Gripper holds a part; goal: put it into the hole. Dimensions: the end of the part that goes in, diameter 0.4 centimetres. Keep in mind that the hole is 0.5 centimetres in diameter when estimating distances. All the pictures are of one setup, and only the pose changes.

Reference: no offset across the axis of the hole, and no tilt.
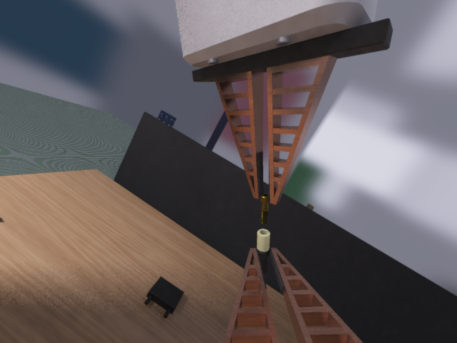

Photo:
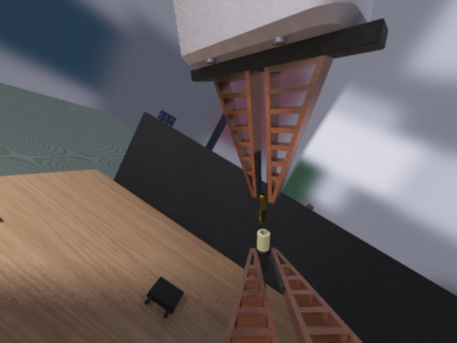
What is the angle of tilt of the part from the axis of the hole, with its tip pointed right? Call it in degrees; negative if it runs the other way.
0.0
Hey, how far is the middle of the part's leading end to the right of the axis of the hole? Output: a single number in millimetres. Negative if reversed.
-1
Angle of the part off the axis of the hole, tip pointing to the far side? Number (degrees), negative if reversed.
0.0
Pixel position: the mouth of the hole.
(263, 232)
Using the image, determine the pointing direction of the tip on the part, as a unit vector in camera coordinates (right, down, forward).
[0.01, 0.96, 0.29]

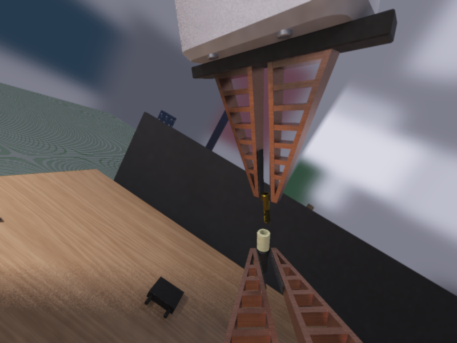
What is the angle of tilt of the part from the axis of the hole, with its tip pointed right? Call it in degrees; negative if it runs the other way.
5.3
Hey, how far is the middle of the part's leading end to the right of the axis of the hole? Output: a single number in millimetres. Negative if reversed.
2
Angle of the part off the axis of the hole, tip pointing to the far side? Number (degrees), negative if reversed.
0.0
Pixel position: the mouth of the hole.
(263, 232)
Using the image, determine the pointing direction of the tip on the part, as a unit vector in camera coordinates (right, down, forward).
[0.10, 0.96, 0.27]

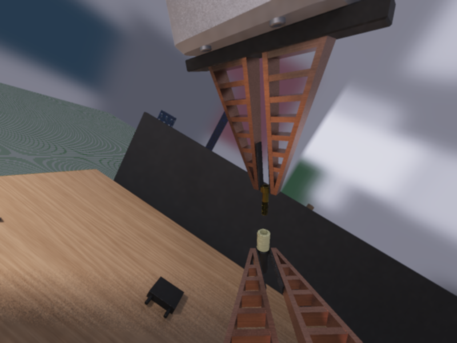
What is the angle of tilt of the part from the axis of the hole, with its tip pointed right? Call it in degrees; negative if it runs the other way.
-0.1
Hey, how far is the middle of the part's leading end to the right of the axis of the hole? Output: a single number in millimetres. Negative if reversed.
0
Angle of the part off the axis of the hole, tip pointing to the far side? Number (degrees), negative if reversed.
-0.1
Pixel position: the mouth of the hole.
(263, 232)
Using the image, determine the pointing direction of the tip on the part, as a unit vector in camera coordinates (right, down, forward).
[0.01, 0.96, 0.29]

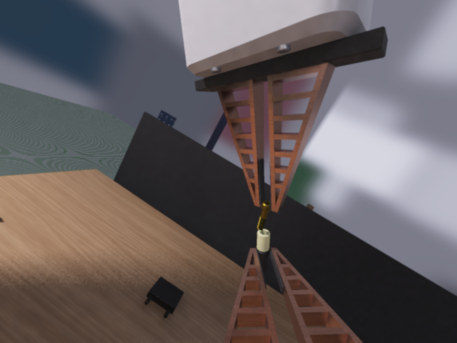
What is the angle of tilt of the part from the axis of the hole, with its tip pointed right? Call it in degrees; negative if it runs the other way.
-11.0
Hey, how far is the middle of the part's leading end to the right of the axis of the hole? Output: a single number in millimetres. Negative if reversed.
-2
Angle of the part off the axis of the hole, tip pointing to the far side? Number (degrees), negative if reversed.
3.5
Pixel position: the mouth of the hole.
(263, 232)
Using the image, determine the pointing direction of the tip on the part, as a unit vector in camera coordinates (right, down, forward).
[-0.17, 0.91, 0.37]

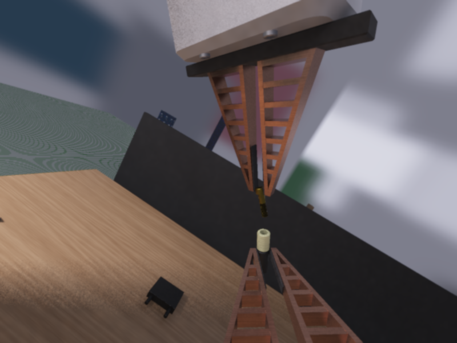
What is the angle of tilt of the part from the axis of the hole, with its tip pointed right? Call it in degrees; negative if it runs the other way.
12.1
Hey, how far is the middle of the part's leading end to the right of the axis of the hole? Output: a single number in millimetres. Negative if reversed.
0
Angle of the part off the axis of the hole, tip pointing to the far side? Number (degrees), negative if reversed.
-6.3
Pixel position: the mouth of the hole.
(263, 232)
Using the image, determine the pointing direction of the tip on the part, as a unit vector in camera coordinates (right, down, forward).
[0.19, 0.97, 0.13]

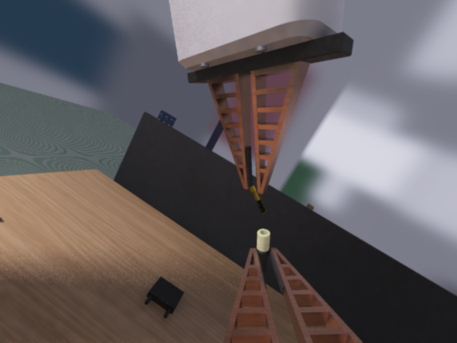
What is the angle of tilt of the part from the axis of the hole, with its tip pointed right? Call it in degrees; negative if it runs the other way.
26.0
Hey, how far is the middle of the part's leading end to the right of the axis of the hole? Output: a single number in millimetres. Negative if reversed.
0
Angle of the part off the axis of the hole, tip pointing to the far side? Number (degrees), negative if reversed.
-21.2
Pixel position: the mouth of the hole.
(263, 232)
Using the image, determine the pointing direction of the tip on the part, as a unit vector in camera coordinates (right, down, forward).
[0.37, 0.92, -0.15]

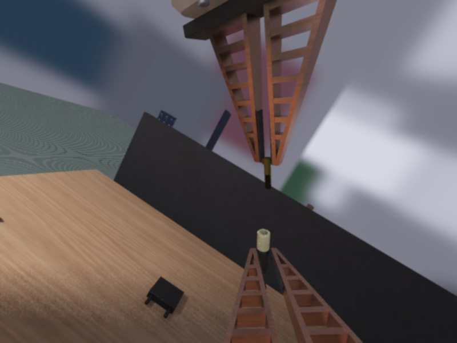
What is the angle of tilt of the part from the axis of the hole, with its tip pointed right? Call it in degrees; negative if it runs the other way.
4.5
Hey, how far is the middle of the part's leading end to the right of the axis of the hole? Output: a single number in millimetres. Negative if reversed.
1
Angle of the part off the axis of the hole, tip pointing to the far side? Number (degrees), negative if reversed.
-2.8
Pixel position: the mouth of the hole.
(263, 232)
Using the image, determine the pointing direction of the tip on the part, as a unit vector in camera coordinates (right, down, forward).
[0.08, 0.97, 0.22]
